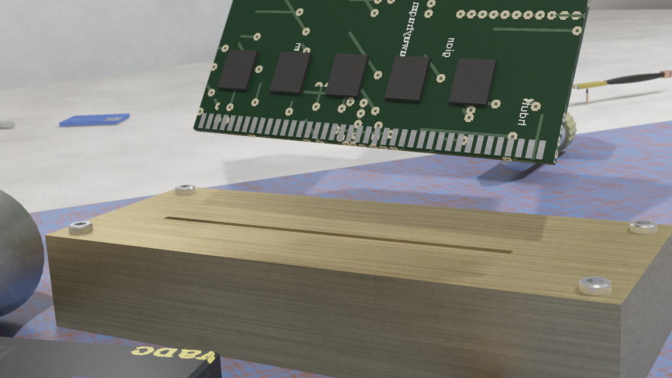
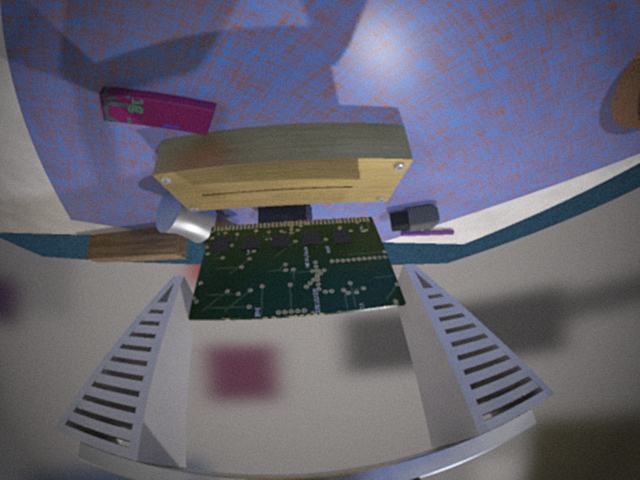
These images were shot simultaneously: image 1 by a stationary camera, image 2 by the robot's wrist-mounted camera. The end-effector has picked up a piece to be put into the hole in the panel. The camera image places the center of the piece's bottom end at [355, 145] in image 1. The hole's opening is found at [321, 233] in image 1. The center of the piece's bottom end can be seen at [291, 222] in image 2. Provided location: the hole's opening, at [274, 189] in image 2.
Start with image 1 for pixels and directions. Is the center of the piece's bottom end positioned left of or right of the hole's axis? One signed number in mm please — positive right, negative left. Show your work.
Leading end at [355, 145], hole at [321, 233]
Gap along the axis ≈ 19.0 mm
Pushed straight in, it lands at [359, 235]
Its miss has a component of 37.9 px right
Scale that way ≈ 4.81 px/mm
Offset = 37.9 / 4.81 = 7.9 mm
So: 7.9
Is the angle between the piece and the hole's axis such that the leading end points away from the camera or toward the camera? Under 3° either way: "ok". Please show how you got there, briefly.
If it were straight, the piece would be seen about 79° from end-on
It's seen about 106° from end-on
Its back end leans 106 - 79 = 27° away from the camera, so its leading end points toward the camera
So: toward
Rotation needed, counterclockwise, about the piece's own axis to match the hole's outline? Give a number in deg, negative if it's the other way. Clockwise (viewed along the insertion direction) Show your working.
Across its leading end, its midline runs from [201, 131] to [544, 163]
Matched to the hole, that would run from [198, 129] to [545, 165]
So it's rolled about 2° clockwise
So: 2
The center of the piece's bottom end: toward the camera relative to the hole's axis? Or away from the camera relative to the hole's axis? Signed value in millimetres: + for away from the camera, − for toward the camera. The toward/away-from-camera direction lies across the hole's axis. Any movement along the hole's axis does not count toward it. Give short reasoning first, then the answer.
Image 1: leading end at [355, 145], hole at [321, 233]
Image 2: leading end at [291, 222], hole at [274, 189]
Let g be the gap along the axis, d the offset away from image 1's camera, and s the offset to the right in image 1
s ≈ 7.9 mm
In image 1 it looks 17.2 mm out along the axis: 0.96 g + 0.27 d - 0.01 s = 17.2
In image 2 it looks 16.1 mm out along the axis: 0.89 g - 0.36 d - 0.27 s = 16.1
Solving: g = 19.0 mm, d = -3.6 mm
So: -3.6
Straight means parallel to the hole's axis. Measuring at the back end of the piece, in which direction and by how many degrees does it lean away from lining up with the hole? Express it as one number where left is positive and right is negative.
-18°
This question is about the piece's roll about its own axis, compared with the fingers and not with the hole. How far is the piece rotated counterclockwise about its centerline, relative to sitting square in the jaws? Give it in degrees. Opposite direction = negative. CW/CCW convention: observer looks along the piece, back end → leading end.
1
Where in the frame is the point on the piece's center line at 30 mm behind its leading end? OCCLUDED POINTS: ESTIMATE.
[390, 12]
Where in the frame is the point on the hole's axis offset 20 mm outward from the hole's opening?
[315, 139]
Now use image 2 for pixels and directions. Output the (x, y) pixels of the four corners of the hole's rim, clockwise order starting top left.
[204, 194], [349, 186], [349, 187], [205, 196]
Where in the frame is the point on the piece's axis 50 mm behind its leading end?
[295, 306]
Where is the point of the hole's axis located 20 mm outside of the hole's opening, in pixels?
[274, 225]
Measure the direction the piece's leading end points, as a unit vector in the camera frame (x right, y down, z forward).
[-0.11, -0.67, 0.74]
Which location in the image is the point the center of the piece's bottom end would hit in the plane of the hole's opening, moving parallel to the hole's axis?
[290, 188]
